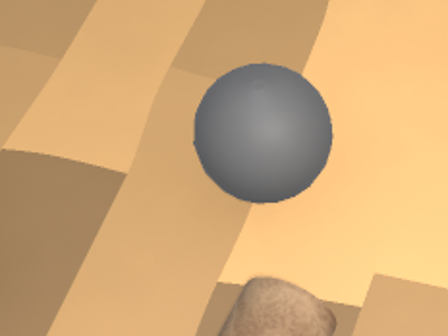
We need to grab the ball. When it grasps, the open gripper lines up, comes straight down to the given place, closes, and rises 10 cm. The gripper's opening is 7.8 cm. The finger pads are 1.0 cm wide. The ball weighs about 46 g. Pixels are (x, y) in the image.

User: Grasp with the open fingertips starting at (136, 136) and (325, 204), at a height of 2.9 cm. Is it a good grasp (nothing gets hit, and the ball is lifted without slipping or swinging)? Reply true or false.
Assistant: false
